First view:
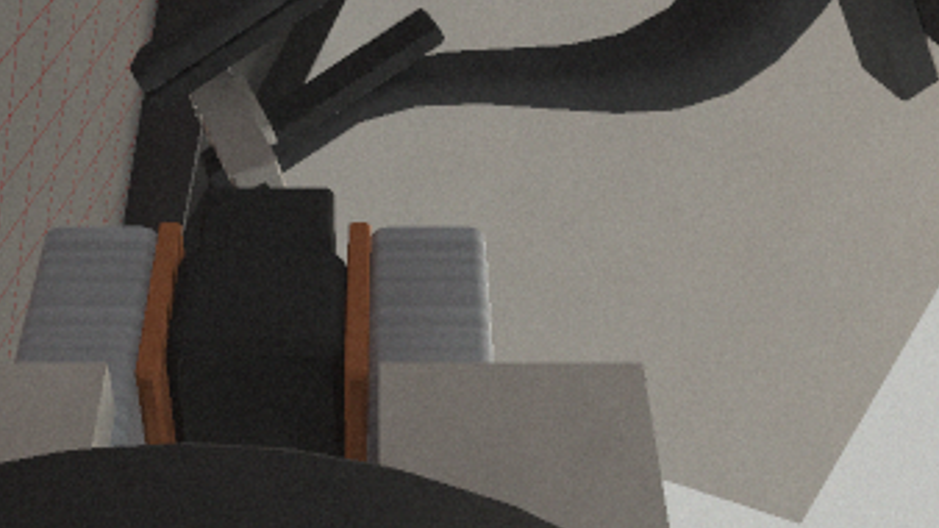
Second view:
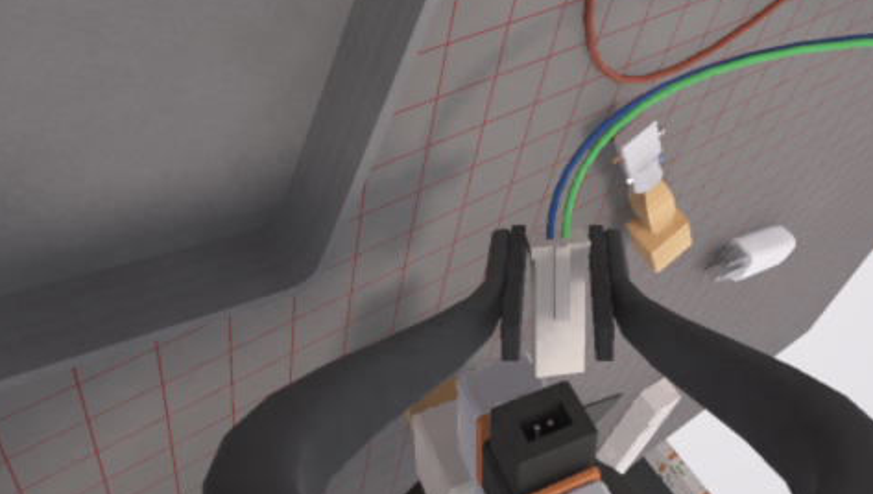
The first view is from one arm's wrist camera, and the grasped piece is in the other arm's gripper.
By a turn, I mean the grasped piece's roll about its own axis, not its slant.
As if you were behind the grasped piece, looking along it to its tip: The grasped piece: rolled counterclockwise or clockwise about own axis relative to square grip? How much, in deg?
counterclockwise, 12 degrees
